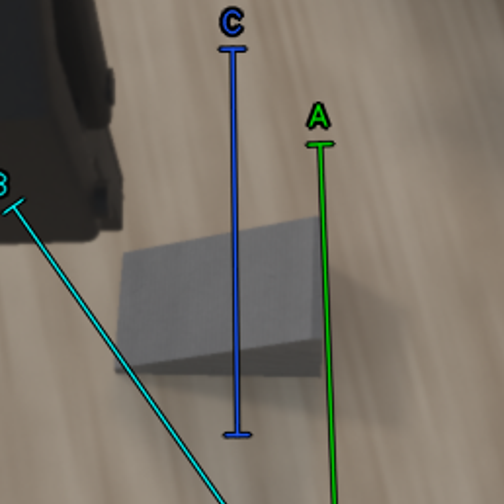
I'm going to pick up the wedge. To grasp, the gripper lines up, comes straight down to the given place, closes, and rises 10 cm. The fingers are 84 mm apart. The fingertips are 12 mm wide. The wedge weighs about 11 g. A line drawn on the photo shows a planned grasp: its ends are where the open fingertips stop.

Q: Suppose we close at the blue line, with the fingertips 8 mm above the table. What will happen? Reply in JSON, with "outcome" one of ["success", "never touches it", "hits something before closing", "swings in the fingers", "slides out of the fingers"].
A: {"outcome": "success"}
